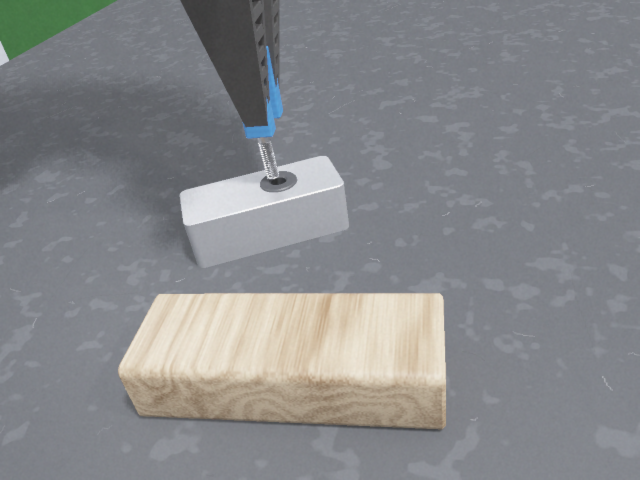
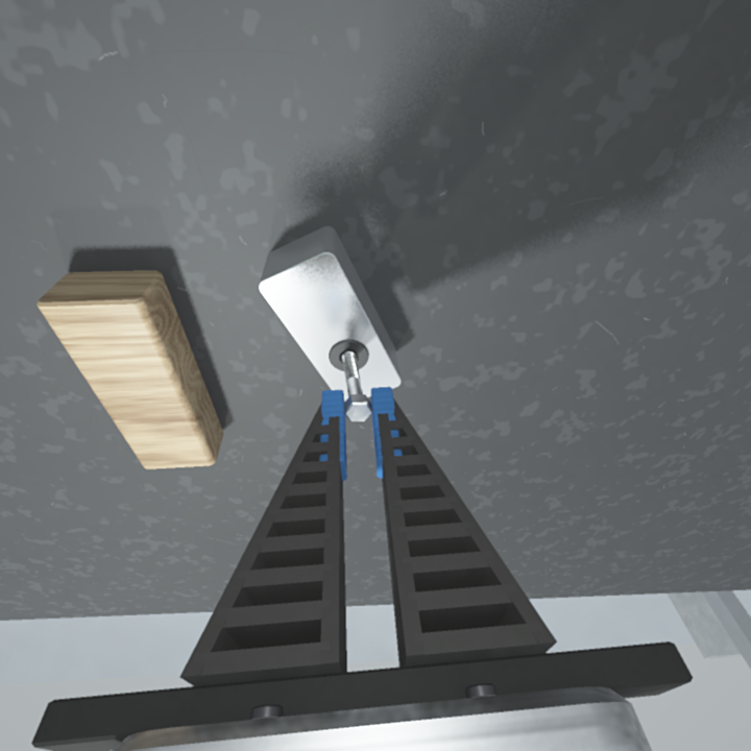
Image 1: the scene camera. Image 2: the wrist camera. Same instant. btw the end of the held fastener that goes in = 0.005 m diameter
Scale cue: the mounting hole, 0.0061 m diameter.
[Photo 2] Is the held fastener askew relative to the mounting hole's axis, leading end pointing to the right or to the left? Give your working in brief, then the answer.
Leading end at (348, 356)
30 mm back along its center line: (358, 413)
If it were straight, that would be at (351, 418)
The difference has a component of 7.8 px to the right
At about 3.29 px/mm, that's 7.8 / 3.29 = 2.4 mm
Its tail end leans asin(2.4 / 30) = 5° that way, so its leading end points to the left
So: left
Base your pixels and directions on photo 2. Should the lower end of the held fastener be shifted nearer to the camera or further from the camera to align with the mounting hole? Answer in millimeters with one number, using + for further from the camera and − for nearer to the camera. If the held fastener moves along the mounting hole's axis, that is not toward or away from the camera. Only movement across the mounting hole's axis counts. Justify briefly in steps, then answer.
Photo 2: leading end at (348, 356), mounting hole at (348, 357)
Photo 1: leading end at (273, 176), mounting hole at (278, 180)
Let g be the gap along the axis, d the offset away from photo 2's camera, and s the offset to the right in photo 2
s ≈ 0.0 mm
In photo 2 it looks -0.3 mm out along the axis: 0.63 g + 0.78 d = -0.3
In photo 1 it looks 1.7 mm out along the axis: 0.87 g - 0.15 d + 0.47 s = 1.7
Solving: g = 1.7 mm, d = -1.7 mm
So: 1.7
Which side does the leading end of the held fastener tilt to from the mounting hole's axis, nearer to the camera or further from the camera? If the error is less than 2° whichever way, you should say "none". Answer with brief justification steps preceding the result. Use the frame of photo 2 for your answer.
Leading end at (348, 356)
30 mm back along its center line: (358, 413)
If it were straight, that would be at (351, 418)
The difference has a component of 4.6 px nearer to the camera
At about 2.22 px/mm, that's 4.6 / 2.22 = 2.1 mm
Its tail end leans asin(2.1 / 30) = 4° that way, so its leading end points further from the camera
So: further
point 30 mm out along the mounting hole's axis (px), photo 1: (263, 109)
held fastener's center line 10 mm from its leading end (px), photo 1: (267, 153)
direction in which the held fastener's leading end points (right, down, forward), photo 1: [0.19, 0.84, 0.51]
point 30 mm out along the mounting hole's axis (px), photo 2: (351, 418)
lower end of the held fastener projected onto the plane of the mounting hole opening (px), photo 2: (348, 353)
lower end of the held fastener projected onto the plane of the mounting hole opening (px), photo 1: (274, 180)
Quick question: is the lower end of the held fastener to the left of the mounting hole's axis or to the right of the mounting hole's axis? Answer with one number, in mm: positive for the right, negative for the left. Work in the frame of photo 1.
-1.6
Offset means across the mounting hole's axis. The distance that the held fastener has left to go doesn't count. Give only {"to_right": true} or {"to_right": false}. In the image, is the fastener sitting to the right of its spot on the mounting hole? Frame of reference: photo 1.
{"to_right": false}
